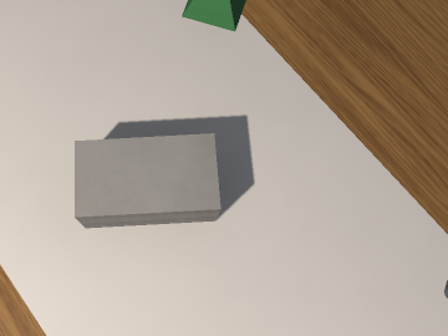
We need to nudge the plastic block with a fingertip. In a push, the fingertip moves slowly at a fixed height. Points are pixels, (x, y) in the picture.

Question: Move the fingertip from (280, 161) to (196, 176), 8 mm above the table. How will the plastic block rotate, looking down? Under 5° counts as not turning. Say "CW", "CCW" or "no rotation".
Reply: no rotation
